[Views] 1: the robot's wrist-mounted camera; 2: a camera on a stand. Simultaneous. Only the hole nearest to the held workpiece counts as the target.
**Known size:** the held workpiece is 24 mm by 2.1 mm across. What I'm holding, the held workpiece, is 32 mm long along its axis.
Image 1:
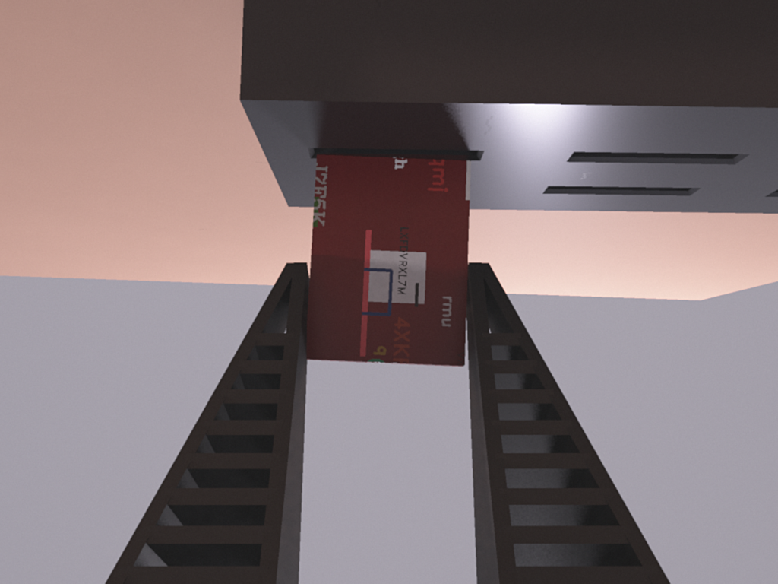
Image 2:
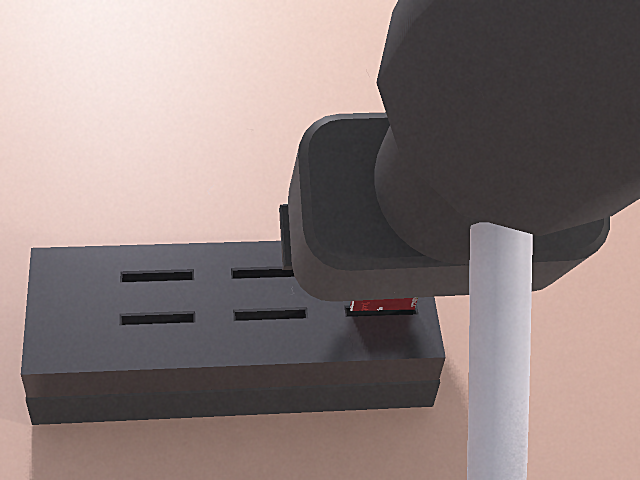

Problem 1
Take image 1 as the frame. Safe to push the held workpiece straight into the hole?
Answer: Yes. It's lined up and straight, so guide it straight in.
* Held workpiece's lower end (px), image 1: [393, 158]
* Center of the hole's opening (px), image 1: [395, 154]
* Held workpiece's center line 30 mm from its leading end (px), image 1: [385, 349]
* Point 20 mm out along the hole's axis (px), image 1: [394, 280]
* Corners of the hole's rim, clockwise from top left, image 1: [312, 149], [479, 151], [476, 159], [314, 157]
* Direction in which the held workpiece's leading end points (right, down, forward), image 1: [0.04, -0.99, 0.14]
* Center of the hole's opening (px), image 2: [381, 310]
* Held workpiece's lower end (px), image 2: [382, 308]
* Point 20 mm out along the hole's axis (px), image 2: [387, 277]
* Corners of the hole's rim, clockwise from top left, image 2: [346, 306], [415, 304], [416, 313], [347, 315]
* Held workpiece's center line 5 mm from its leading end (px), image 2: [384, 300]
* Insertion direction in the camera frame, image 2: [-0.07, 0.62, 0.78]
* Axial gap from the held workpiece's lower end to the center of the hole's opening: 0.5 mm
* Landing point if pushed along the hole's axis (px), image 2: [382, 308]
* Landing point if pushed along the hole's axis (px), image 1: [393, 155]
